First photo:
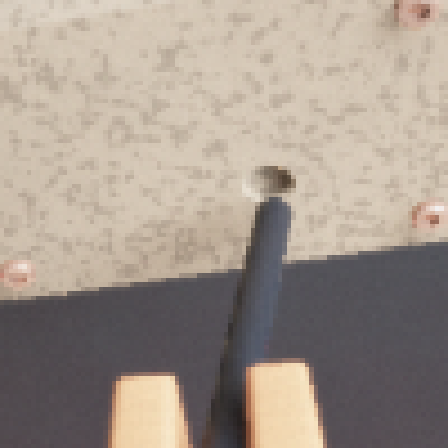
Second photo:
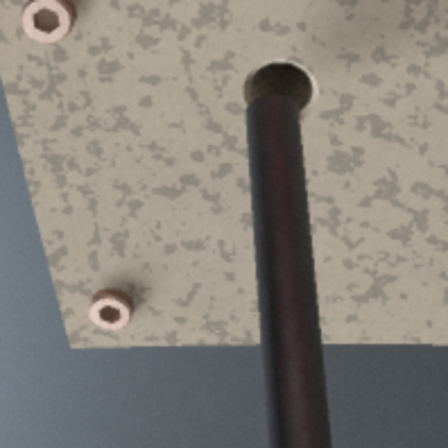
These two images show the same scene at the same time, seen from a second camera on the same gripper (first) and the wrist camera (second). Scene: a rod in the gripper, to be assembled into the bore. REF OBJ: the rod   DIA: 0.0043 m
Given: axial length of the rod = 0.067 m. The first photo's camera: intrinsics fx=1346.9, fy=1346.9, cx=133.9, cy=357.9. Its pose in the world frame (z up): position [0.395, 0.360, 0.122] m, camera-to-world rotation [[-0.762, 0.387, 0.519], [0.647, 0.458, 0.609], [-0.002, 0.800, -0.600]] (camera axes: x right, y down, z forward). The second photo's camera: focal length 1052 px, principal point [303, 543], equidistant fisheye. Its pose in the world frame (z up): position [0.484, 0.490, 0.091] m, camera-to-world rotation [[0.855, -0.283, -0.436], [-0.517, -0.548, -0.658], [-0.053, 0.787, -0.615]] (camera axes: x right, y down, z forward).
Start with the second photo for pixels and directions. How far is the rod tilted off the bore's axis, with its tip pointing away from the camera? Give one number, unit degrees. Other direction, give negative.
-19

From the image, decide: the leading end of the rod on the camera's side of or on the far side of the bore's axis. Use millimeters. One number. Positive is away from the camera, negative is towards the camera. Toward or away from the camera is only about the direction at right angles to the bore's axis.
-0.3

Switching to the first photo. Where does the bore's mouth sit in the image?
[268, 184]

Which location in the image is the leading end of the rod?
[274, 213]

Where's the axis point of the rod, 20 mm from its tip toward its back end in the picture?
[255, 301]

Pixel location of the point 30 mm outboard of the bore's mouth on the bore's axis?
[285, 392]

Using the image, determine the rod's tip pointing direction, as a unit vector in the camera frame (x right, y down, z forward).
[0.18, -0.55, 0.82]

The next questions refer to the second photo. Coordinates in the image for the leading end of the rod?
[272, 111]

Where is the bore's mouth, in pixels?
[280, 92]

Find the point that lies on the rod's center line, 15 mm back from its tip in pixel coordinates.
[284, 265]

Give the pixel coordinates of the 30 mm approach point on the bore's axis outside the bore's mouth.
[247, 316]

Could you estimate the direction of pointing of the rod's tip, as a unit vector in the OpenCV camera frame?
[-0.08, -0.95, 0.30]

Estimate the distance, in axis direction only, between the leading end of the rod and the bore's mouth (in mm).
4.3

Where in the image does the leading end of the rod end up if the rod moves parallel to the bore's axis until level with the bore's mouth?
[276, 87]

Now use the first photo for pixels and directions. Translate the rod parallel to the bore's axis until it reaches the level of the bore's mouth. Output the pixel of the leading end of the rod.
[272, 186]

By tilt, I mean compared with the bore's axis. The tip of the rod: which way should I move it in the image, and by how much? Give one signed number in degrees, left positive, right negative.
8°

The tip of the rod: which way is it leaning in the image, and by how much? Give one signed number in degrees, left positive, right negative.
-8°
